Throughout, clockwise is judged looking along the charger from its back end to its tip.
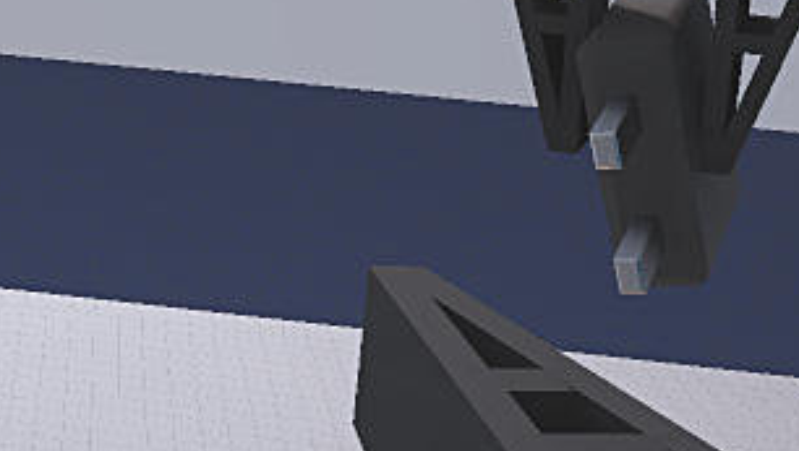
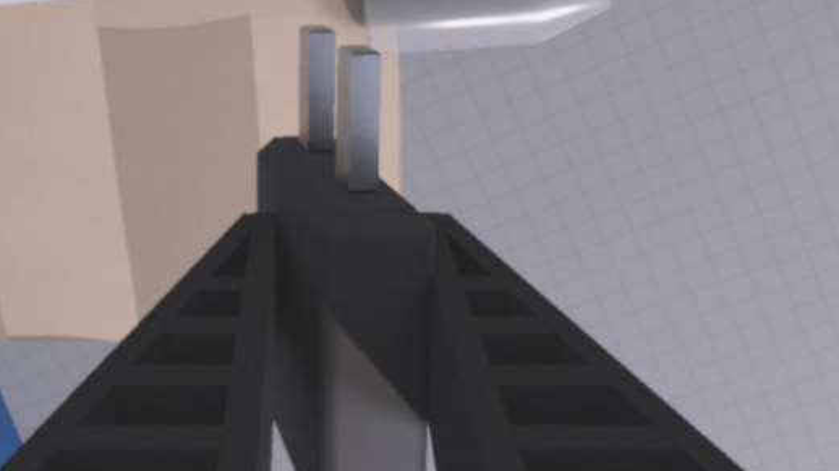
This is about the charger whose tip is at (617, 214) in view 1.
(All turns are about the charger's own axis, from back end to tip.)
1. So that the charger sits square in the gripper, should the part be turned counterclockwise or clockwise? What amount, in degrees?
Counterclockwise, 14 deg

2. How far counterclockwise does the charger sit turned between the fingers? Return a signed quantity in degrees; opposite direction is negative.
-14
